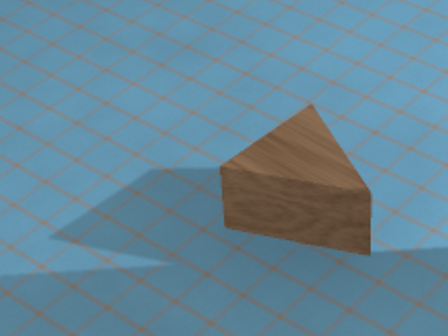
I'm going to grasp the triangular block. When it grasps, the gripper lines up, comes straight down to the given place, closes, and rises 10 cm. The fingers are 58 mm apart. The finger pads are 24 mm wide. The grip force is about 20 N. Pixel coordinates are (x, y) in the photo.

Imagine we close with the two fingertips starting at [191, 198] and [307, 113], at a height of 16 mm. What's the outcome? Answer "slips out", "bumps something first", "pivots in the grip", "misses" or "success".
success
